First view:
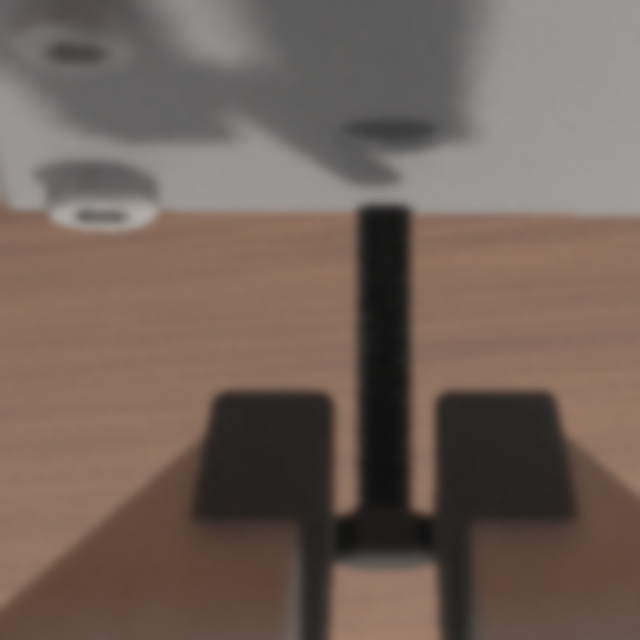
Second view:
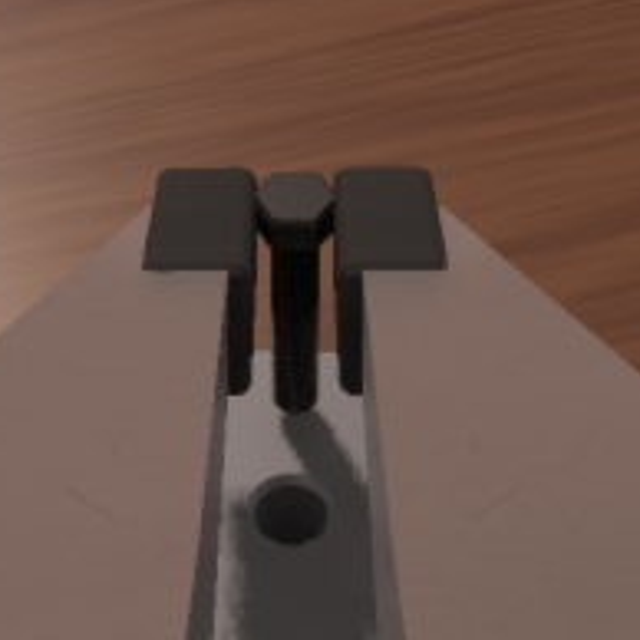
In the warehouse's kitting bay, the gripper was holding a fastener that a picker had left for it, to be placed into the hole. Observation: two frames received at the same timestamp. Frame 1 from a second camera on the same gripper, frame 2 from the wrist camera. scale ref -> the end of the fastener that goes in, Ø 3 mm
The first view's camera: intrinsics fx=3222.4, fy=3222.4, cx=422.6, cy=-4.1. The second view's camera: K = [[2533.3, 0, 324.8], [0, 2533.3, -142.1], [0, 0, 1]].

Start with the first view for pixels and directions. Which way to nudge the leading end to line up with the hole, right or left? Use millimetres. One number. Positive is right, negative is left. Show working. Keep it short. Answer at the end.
Leading end at [384, 208], hole at [389, 136]
Gap along the axis ≈ 1.2 mm
Pushed straight in, it lands at [384, 185]
Its miss has a component of 5.3 px left
Scale that way ≈ 21.19 px/mm
Offset = 5.3 / 21.19 = 0.3 mm
Answer: 0.3
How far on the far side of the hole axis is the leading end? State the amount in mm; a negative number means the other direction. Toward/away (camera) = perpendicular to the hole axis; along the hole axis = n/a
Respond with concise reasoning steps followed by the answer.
The first view: leading end at [384, 208], hole at [389, 136]
The second view: leading end at [295, 397], hole at [291, 509]
Let g be the gap along the axis, d the offset away from the first view's camera, and s the offset to the right in the first view
s ≈ -0.2 mm
In the first view it looks 3.5 mm out along the axis: 0.95 g + 0.3 d = 3.5
In the second view it looks 6.8 mm out along the axis: 0.62 g + 0.78 d = 6.8
Solving: g = 1.2 mm, d = 7.7 mm
Answer: 7.7
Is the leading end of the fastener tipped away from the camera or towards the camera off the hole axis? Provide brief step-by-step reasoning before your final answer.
If it were straight, the fastener would be seen about 74° from end-on
It's seen about 76° from end-on
Its tail end leans 76 - 74 = 2° away from the camera, so its leading end points towards the camera
Answer: Towards
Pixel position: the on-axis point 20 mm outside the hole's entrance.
[390, 571]
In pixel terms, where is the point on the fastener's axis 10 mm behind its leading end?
[384, 414]
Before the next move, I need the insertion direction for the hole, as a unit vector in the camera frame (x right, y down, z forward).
[-0.01, -0.94, 0.34]
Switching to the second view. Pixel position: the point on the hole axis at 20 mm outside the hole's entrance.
[290, 279]
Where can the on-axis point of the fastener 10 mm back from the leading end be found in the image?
[295, 281]
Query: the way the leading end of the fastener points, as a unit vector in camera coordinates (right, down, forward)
[-0.01, 0.82, 0.57]
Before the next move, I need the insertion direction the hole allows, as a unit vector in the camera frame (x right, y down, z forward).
[-0.01, 0.80, 0.60]
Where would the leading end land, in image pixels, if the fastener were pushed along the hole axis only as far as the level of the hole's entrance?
[295, 410]
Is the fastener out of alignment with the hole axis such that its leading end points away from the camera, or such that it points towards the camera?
Towards
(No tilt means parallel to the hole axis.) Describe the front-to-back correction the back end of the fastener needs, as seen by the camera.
Leaning toward the camera
